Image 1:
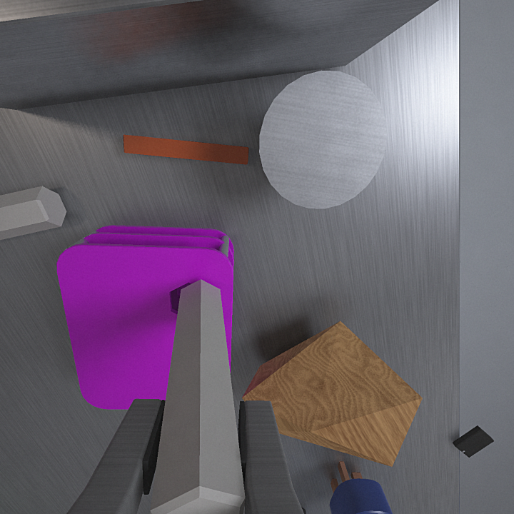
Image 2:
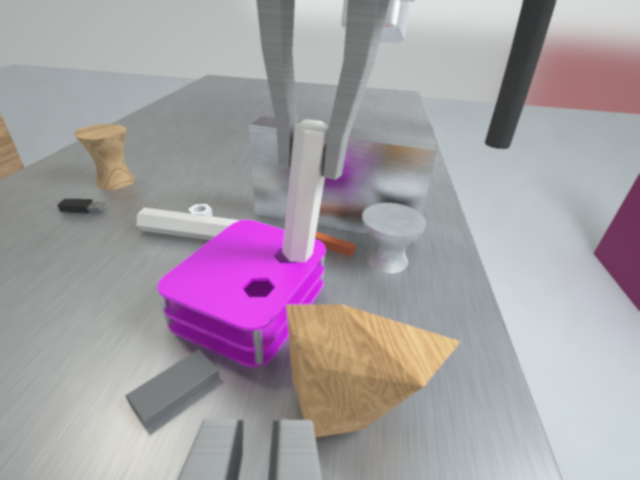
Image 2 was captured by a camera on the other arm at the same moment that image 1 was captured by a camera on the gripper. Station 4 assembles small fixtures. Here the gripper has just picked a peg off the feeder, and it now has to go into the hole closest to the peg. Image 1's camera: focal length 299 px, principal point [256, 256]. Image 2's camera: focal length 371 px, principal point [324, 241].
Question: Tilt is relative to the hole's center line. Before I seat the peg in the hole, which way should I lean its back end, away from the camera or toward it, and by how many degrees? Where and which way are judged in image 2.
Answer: Away from the camera, by 3 degrees.

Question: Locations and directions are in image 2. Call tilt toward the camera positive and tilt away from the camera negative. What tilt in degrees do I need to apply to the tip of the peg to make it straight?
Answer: +3°

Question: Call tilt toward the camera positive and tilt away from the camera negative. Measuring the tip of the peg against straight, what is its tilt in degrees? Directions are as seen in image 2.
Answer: -3°

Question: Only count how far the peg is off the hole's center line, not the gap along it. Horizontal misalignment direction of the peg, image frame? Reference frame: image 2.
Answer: right

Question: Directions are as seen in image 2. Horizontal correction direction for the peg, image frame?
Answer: left

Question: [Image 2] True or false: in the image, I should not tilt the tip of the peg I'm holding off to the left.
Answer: True
